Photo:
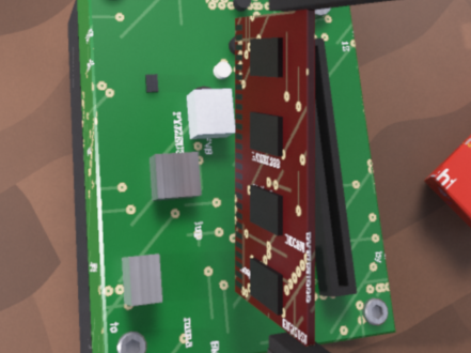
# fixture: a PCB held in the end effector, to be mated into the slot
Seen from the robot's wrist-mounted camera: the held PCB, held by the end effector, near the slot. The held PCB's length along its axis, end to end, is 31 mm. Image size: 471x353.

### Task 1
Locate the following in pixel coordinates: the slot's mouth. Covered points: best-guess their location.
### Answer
(327, 161)

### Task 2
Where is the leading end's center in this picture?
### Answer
(238, 154)

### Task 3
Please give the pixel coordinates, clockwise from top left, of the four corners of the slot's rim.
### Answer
(308, 45), (318, 45), (348, 286), (338, 287)

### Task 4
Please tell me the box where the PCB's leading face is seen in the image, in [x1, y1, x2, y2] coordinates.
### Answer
[234, 22, 241, 287]

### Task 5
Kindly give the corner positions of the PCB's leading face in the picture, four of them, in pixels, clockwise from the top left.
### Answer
(234, 22), (241, 22), (241, 286), (234, 287)

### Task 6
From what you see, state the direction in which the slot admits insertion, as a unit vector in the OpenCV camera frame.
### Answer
[-0.32, 0.27, 0.91]

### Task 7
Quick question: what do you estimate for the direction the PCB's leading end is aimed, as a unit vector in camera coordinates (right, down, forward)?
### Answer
[-0.40, 0.00, 0.92]

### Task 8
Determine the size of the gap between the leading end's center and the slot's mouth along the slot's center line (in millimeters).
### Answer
15

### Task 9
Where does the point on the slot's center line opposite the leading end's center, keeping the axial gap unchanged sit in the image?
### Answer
(356, 152)

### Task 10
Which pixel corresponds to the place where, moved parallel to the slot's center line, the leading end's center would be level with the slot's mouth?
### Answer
(217, 163)

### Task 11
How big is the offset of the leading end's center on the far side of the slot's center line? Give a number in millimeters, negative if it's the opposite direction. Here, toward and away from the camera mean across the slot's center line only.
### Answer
-26

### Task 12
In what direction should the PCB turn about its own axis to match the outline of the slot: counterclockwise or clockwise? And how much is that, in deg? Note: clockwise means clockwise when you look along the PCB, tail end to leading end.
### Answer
0.0°

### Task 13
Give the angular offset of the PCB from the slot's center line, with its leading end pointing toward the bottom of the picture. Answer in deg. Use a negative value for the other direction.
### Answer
-15.9
